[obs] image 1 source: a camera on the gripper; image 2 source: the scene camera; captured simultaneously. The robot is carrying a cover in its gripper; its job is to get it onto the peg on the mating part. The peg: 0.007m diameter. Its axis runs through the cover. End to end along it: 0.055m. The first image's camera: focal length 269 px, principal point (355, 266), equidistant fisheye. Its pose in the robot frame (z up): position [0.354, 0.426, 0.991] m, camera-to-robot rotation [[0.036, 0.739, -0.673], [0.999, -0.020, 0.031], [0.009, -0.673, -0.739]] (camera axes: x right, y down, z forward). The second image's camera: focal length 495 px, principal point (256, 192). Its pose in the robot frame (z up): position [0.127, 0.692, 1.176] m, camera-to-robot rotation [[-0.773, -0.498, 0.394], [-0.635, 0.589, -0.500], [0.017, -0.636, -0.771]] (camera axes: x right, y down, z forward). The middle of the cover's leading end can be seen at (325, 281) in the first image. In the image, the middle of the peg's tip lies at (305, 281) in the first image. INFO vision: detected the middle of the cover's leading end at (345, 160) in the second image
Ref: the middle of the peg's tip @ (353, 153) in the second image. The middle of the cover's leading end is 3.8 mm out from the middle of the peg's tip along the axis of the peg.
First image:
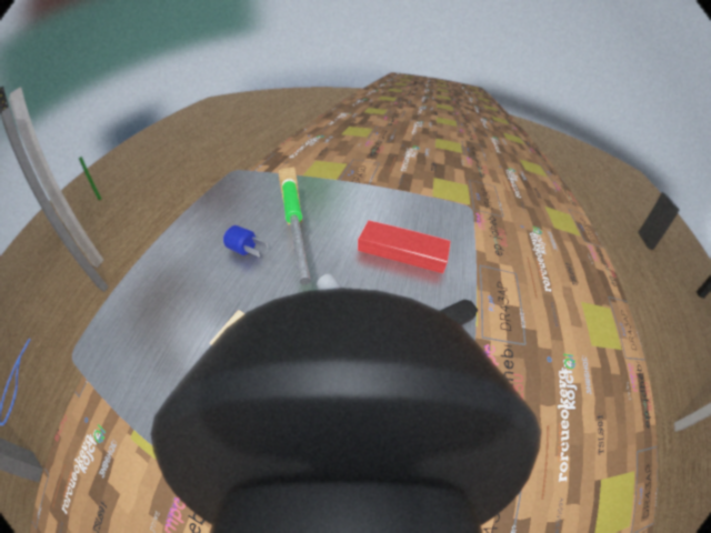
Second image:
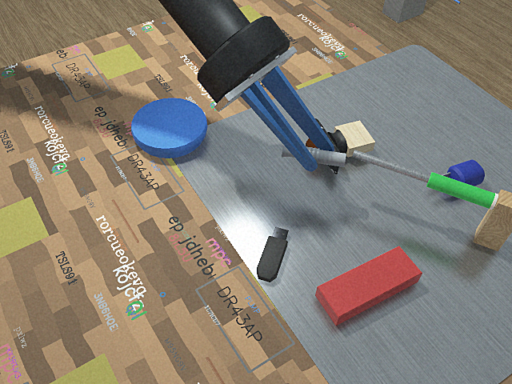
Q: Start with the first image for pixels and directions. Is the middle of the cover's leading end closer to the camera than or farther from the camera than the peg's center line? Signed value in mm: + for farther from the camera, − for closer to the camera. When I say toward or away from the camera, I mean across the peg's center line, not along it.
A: -0.4
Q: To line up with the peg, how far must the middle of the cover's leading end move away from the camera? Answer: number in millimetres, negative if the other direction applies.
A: 0.4
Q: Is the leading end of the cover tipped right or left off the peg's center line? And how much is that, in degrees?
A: left, 16.0°
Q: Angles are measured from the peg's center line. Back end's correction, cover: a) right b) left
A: b
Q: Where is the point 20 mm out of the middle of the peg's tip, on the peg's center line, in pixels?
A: (310, 307)
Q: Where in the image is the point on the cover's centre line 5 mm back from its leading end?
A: (329, 286)
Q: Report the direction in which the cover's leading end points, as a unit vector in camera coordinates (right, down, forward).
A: [-0.52, -0.63, 0.58]
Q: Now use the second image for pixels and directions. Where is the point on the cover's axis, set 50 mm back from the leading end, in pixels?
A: (288, 152)
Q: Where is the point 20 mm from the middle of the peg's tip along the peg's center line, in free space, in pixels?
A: (332, 146)
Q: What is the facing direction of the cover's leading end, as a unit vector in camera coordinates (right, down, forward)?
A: [0.98, 0.15, -0.09]
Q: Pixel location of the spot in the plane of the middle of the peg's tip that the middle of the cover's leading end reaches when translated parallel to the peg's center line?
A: (349, 161)
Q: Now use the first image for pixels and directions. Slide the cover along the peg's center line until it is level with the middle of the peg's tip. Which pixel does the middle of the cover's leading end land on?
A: (324, 276)
